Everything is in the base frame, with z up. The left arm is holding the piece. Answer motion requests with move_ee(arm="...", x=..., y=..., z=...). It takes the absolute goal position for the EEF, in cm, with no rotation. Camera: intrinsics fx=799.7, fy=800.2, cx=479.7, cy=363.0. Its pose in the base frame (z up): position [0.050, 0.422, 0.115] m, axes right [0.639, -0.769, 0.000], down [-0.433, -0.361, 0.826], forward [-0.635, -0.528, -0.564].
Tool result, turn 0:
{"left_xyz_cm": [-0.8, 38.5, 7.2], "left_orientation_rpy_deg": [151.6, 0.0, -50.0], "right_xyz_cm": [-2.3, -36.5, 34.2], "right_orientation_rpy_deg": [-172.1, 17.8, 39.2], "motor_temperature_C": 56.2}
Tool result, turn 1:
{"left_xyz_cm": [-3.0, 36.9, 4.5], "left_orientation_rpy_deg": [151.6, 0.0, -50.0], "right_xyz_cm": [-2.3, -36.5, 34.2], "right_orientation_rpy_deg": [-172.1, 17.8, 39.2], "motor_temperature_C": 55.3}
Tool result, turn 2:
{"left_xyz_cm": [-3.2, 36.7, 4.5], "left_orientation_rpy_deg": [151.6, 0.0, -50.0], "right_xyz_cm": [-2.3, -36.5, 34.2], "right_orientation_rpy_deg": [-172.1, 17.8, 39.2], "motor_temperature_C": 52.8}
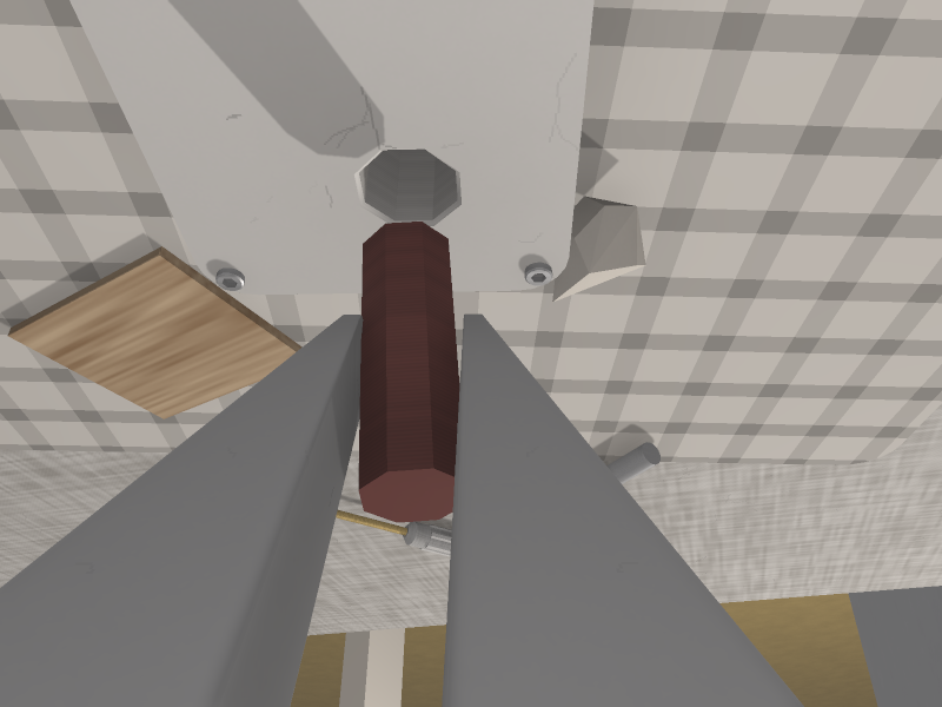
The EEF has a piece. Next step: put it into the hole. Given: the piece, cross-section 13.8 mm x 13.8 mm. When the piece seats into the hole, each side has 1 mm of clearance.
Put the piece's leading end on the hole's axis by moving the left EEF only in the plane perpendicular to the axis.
move_ee(arm="left", x=-2.9, y=37.0, z=4.5)
